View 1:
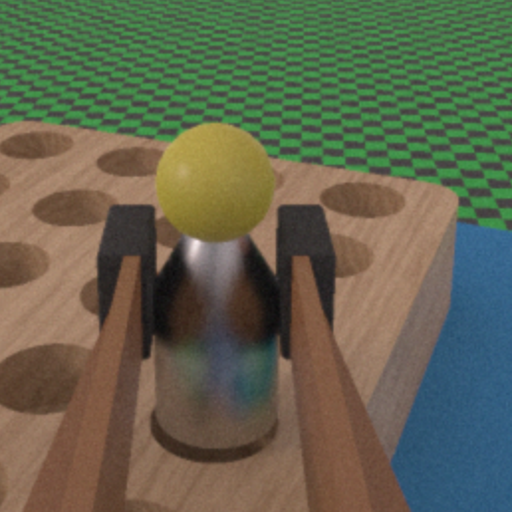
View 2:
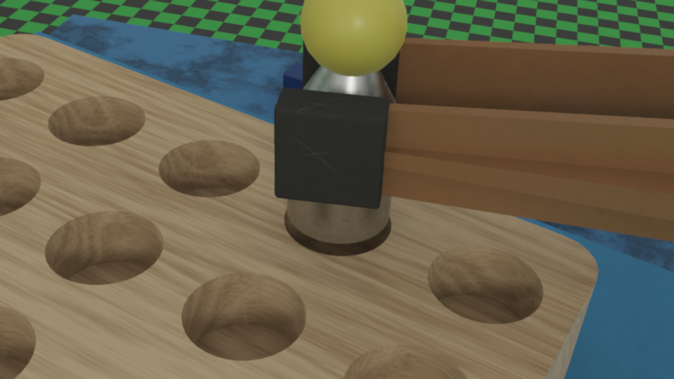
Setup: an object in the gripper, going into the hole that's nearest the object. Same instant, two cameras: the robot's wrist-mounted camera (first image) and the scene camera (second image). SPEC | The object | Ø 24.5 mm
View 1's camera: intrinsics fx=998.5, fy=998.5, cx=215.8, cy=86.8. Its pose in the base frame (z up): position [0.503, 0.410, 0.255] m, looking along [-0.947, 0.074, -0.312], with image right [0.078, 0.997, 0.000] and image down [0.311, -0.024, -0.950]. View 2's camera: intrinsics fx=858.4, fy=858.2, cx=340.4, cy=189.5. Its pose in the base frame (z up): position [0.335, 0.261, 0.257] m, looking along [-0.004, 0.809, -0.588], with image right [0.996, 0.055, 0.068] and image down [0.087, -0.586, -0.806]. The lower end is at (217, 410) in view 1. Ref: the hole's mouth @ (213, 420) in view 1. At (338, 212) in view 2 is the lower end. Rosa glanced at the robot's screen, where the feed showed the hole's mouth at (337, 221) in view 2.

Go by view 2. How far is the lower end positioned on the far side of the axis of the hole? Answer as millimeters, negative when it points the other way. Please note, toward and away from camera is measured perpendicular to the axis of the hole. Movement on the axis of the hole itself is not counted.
1

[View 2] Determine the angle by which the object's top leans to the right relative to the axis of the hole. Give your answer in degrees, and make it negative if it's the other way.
0
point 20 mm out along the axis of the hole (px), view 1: (213, 333)
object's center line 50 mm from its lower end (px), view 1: (215, 180)
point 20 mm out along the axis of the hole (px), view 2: (343, 151)
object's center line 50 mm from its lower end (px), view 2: (353, 20)
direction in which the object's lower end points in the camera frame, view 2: [-0.07, 0.80, 0.59]
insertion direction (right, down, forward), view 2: [-0.07, 0.81, 0.59]
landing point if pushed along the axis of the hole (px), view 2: (337, 219)
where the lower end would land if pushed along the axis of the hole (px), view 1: (217, 419)

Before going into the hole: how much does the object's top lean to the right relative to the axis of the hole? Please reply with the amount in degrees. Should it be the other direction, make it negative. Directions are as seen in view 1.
0
